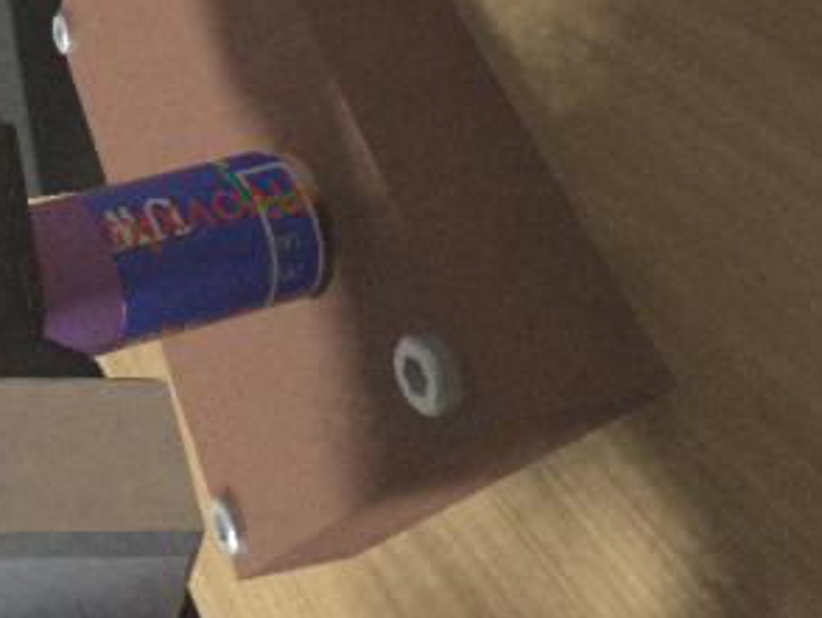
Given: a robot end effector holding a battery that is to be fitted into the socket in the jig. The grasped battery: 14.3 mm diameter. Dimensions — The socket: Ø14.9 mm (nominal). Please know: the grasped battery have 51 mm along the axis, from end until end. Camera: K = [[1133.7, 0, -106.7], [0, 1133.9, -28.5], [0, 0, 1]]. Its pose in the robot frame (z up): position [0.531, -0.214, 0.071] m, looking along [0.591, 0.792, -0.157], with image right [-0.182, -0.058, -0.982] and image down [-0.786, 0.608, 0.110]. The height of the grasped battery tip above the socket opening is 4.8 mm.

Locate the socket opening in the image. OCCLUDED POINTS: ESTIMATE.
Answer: (294, 224)
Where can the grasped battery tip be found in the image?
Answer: (278, 223)
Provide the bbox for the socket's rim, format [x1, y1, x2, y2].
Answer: [259, 151, 334, 298]
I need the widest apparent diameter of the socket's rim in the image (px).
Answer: 151
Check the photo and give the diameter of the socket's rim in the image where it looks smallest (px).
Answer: 67
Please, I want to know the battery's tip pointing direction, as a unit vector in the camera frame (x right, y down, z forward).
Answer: [0.95, -0.16, 0.27]
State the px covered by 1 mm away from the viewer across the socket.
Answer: 4.5
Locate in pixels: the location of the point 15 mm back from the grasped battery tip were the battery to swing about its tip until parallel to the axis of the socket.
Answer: (130, 246)
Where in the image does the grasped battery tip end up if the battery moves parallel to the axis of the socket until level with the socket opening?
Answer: (324, 216)
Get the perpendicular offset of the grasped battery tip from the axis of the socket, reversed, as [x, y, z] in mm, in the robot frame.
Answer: [2.1, 6.2, 0.0]
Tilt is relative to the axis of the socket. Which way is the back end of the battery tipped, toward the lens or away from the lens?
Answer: Toward the lens
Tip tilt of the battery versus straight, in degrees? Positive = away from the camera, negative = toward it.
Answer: +6°
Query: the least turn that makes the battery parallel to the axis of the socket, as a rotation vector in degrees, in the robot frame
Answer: [-3, 7, 0]
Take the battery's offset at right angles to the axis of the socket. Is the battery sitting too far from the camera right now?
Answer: No
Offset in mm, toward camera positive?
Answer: 6.5 mm
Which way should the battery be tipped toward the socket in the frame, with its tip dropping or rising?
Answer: dropping
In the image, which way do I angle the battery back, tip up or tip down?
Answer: Tip down
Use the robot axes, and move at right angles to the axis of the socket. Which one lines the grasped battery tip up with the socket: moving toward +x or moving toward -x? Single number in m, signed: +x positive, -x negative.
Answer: +0.0021
